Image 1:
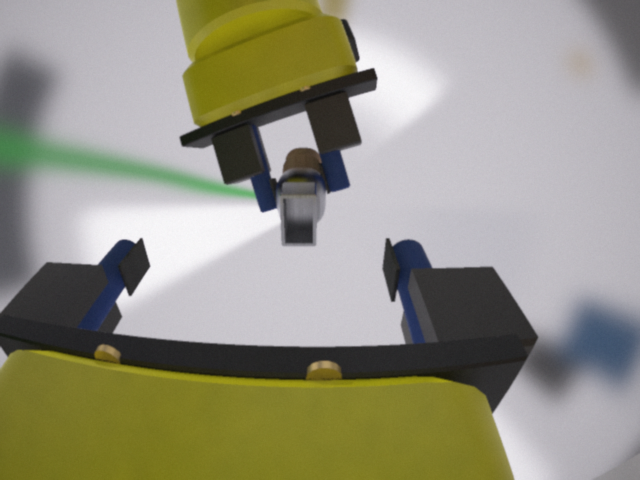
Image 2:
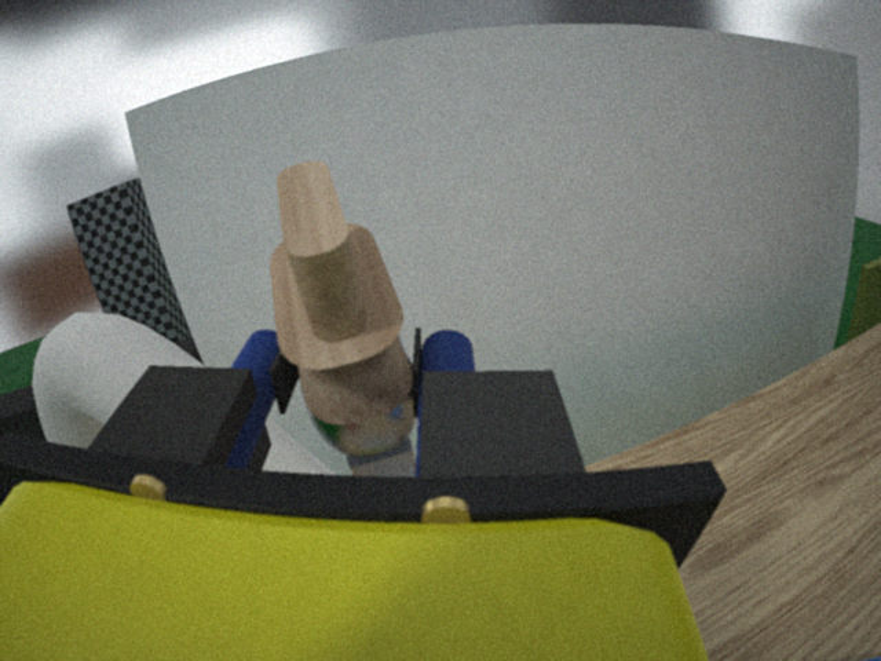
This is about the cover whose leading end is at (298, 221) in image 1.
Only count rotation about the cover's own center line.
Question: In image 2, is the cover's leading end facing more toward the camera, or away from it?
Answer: Away

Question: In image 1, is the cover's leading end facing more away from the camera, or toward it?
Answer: Toward

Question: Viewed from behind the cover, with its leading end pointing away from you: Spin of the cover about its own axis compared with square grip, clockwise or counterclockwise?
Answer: Counterclockwise
